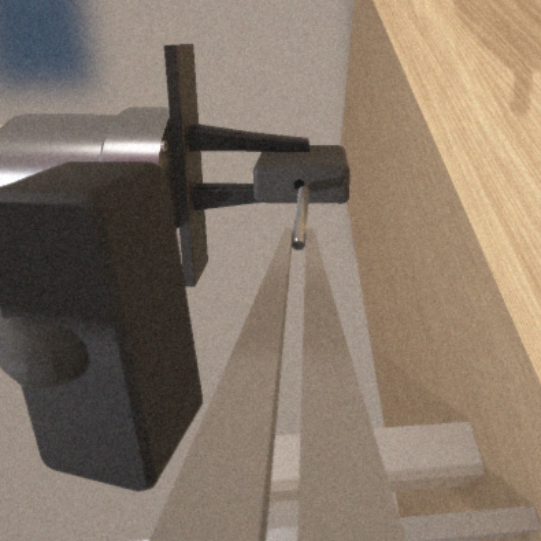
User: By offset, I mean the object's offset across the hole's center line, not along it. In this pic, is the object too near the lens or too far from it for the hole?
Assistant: Too far
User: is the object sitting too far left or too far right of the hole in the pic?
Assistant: too far right
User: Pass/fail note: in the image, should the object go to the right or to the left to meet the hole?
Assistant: To the left
